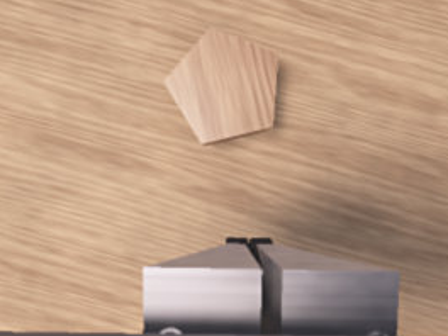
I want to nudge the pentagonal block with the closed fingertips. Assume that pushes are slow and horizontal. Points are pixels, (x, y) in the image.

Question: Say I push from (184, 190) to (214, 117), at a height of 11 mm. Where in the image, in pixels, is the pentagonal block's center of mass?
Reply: (225, 91)

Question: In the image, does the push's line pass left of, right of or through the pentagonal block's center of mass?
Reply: Through it

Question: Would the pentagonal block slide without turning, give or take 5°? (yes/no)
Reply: yes
